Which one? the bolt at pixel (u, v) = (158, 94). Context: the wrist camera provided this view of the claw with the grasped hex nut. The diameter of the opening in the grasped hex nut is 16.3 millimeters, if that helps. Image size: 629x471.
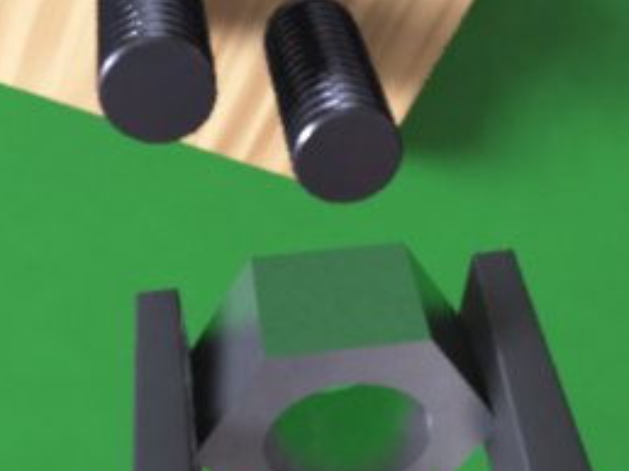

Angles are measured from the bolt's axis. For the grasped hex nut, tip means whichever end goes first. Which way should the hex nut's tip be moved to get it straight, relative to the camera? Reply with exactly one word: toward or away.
away
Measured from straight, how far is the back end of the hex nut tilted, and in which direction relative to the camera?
4°, away from the camera
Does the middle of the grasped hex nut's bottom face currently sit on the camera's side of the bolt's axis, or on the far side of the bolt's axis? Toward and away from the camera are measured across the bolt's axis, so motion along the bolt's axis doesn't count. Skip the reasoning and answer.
far side
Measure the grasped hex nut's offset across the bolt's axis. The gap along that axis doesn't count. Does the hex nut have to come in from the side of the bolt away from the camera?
Yes
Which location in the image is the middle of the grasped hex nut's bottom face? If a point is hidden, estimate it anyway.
(327, 339)
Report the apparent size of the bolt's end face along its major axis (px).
114
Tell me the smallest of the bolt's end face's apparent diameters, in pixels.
100
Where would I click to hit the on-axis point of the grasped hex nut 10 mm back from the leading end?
(342, 412)
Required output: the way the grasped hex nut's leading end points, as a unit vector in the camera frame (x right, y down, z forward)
[-0.12, -0.69, 0.71]
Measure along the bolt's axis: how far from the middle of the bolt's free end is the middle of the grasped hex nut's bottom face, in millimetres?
42 mm
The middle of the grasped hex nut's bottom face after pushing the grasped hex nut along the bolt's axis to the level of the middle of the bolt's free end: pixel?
(277, 127)
